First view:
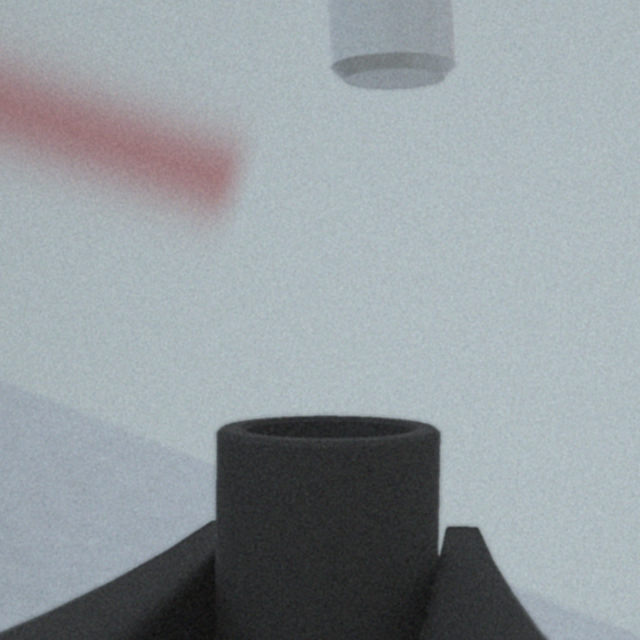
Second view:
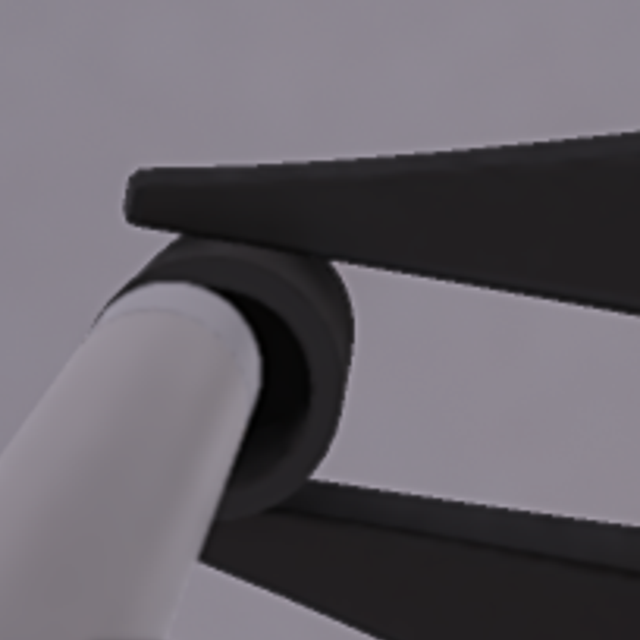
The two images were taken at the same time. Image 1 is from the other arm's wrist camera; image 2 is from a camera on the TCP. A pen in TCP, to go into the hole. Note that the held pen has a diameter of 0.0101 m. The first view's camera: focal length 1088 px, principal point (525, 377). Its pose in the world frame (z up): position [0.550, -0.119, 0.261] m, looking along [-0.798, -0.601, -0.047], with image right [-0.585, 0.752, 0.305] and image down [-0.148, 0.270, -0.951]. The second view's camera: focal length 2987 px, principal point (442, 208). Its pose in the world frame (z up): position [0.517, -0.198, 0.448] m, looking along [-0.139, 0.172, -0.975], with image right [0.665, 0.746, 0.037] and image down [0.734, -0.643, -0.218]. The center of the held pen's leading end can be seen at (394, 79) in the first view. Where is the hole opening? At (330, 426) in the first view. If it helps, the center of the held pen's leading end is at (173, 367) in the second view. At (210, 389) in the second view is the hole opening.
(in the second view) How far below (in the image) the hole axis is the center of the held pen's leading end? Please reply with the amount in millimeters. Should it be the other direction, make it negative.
-5
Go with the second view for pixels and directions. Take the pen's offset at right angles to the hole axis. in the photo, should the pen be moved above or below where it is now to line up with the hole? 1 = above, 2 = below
2
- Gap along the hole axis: 28 mm
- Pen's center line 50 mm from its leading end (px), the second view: (49, 599)
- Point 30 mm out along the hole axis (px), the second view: (174, 455)
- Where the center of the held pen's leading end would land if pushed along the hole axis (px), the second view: (206, 317)
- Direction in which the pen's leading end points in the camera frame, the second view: [0.01, -0.14, 0.99]
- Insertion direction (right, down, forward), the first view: [-0.02, 1.00, 0.07]
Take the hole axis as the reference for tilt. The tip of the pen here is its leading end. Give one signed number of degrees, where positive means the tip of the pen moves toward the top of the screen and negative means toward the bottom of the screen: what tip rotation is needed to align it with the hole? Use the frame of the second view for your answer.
-4
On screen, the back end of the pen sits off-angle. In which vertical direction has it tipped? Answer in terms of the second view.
Down
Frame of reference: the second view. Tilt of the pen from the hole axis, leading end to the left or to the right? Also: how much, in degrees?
Right, 1°
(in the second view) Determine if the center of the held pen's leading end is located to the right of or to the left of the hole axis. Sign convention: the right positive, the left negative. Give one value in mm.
0
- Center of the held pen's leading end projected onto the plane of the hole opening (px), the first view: (389, 426)
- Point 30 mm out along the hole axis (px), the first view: (334, 51)
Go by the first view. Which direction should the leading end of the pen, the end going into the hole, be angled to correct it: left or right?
left
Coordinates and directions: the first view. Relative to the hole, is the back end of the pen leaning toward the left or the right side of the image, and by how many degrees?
Toward the left side, 4 degrees
